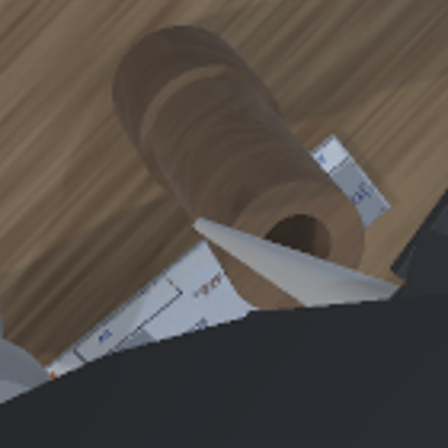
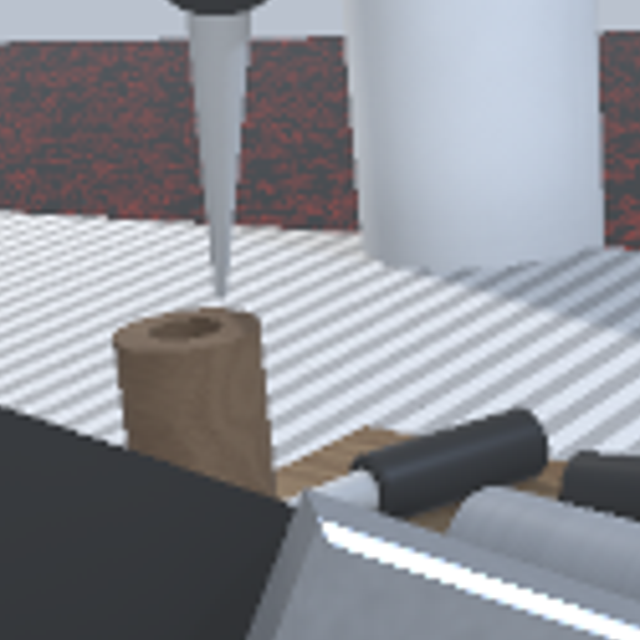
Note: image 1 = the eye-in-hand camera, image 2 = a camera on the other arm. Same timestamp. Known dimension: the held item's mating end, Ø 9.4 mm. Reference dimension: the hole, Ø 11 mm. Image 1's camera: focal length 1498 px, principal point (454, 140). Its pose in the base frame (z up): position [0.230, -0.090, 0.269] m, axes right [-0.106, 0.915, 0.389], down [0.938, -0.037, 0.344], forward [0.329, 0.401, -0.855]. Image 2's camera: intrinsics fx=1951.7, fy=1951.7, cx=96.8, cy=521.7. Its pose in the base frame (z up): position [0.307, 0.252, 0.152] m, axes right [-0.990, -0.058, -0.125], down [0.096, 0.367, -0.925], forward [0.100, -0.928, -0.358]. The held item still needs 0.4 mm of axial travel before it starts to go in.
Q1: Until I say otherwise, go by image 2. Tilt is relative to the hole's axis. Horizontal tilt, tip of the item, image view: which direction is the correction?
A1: Right
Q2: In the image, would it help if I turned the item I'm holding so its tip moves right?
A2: Yes
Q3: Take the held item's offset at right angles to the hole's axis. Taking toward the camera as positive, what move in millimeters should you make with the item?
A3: 14.8 mm
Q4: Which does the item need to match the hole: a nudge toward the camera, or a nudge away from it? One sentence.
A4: It needs a nudge toward the camera.
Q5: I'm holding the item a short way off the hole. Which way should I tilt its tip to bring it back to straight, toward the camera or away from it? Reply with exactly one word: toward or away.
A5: toward
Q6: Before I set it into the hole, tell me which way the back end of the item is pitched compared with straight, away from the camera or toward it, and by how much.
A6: Toward the camera by 17.8°
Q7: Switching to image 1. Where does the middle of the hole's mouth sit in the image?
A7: (296, 248)
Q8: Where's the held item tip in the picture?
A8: (199, 224)
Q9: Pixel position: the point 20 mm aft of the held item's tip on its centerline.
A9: (279, 264)
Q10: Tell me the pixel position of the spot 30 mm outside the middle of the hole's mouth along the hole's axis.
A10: (364, 341)
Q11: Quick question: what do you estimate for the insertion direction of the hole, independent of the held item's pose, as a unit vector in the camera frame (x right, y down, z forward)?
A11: [-0.39, -0.34, 0.85]
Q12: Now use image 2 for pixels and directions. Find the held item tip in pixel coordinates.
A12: (220, 295)
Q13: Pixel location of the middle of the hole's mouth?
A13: (186, 329)
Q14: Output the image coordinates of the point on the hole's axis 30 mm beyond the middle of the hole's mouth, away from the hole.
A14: (162, 123)
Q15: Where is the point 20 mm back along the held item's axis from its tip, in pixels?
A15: (219, 179)
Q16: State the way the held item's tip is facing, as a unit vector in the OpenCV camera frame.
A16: [0.04, 0.78, 0.63]
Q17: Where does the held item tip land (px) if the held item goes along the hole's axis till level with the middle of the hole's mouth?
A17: (220, 298)
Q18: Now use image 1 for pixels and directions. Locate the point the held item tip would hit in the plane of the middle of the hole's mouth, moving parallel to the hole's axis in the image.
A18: (199, 223)
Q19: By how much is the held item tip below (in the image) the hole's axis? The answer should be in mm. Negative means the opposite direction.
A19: -6.8
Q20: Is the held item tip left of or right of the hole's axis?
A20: Left
